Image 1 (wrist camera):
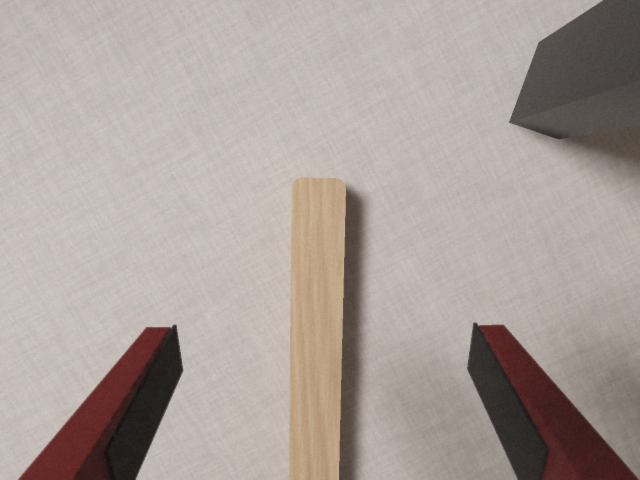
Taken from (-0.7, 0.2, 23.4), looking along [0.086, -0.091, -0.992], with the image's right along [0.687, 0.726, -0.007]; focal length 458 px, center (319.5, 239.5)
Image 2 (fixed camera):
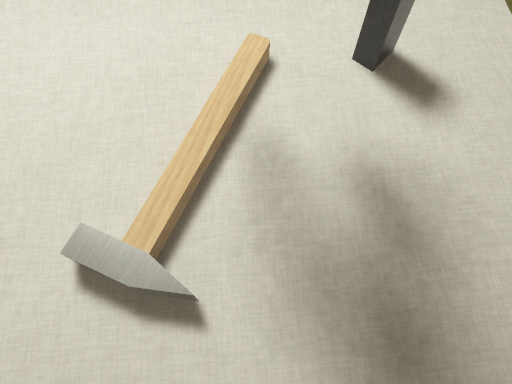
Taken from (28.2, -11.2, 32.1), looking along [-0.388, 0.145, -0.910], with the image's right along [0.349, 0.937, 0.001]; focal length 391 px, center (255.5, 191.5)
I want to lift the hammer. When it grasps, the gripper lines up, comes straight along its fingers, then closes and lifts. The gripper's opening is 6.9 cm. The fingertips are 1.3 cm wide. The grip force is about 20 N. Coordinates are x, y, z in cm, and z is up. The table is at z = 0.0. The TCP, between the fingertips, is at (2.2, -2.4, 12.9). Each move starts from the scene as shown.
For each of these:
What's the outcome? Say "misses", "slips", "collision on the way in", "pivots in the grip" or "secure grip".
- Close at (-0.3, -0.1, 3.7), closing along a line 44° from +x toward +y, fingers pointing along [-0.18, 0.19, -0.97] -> misses
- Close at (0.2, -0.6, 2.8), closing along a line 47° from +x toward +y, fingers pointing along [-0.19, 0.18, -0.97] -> misses
